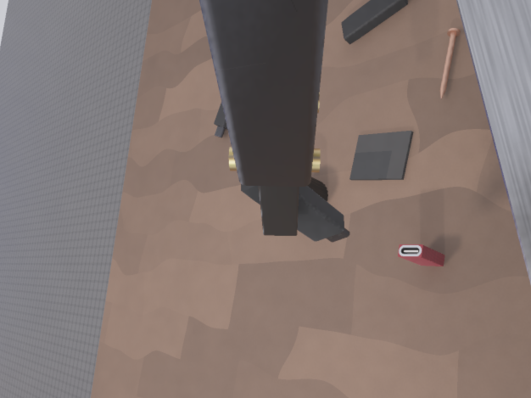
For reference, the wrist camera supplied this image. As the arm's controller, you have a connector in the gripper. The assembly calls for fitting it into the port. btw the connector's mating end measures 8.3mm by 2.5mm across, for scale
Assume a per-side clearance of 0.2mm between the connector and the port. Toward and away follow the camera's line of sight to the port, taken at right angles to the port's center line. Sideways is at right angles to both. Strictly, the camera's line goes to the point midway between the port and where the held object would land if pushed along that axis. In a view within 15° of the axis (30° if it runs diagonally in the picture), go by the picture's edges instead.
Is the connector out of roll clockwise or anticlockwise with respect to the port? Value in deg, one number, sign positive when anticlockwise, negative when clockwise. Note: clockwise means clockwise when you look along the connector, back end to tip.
19.0
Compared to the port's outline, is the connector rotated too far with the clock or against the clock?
against
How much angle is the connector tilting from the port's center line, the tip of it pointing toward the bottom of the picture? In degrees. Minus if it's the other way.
10.3
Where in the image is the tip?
(340, 236)
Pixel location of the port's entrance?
(410, 250)
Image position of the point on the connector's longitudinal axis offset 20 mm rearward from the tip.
(306, 211)
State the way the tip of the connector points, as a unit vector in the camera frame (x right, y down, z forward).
[0.62, 0.32, 0.72]
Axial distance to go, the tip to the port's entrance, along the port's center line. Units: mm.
47.6 mm
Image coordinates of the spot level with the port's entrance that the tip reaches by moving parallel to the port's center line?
(406, 262)
